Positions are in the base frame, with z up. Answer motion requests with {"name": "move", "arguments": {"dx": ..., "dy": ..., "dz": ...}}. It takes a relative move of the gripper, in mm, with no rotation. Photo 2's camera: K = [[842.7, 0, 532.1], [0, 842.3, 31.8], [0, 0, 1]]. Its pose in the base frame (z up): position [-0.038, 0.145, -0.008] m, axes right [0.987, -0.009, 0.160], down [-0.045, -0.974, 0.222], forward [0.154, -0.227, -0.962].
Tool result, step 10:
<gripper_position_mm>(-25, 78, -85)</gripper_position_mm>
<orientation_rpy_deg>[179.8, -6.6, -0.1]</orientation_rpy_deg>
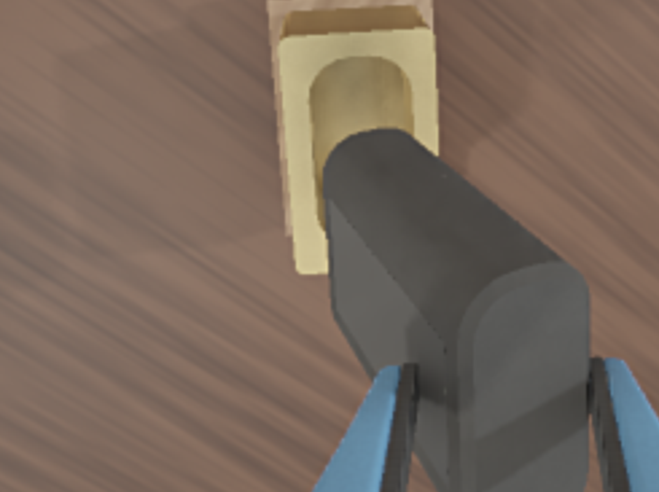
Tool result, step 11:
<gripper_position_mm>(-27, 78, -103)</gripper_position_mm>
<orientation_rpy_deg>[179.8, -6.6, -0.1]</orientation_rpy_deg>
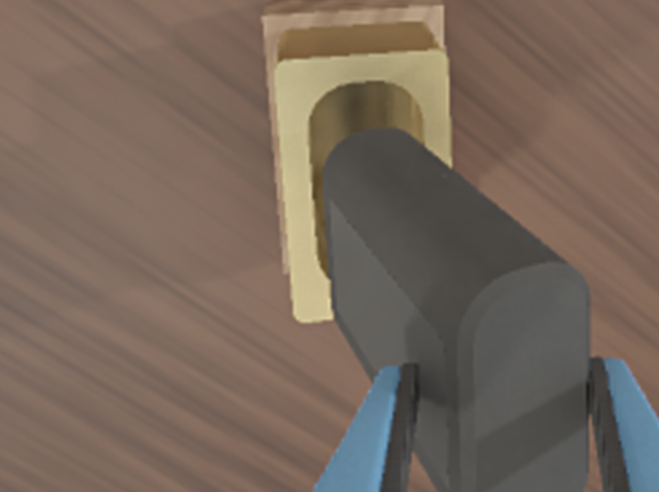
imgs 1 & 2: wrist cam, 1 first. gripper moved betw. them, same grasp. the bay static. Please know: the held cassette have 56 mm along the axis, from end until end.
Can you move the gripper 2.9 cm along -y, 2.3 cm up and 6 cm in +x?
{"name": "move", "arguments": {"dx": 60, "dy": -29, "dz": 23}}
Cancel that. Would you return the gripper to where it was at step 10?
{"name": "move", "arguments": {"dx": 2, "dy": 0, "dz": 18}}
